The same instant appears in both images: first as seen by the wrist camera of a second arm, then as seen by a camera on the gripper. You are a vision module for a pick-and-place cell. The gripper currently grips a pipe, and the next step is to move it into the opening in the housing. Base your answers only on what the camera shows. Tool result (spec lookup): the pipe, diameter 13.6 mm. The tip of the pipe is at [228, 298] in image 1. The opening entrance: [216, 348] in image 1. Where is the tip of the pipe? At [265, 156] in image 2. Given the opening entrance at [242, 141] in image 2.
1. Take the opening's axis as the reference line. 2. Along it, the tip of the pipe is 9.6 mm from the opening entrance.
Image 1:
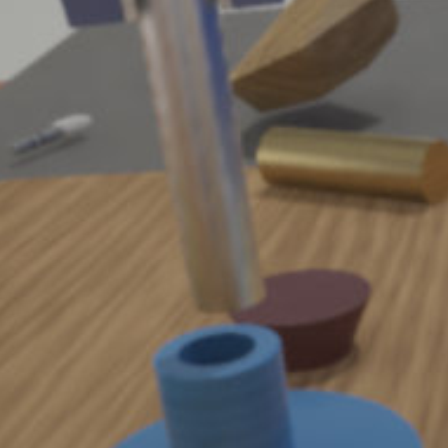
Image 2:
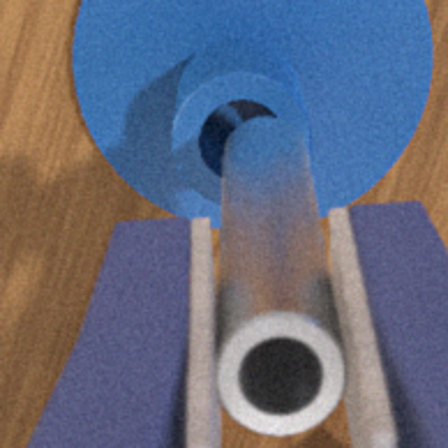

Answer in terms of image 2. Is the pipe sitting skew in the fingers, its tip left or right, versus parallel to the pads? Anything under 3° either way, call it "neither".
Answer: neither
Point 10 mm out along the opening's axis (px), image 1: [208, 299]
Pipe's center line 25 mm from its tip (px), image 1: [206, 169]
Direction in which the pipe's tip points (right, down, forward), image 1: [0.09, 0.93, 0.35]
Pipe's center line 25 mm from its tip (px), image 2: [269, 210]
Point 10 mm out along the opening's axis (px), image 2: [243, 159]
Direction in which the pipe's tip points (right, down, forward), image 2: [-0.05, -0.18, 0.98]
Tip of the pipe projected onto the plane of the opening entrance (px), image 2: [263, 140]
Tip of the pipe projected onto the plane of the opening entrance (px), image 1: [235, 345]
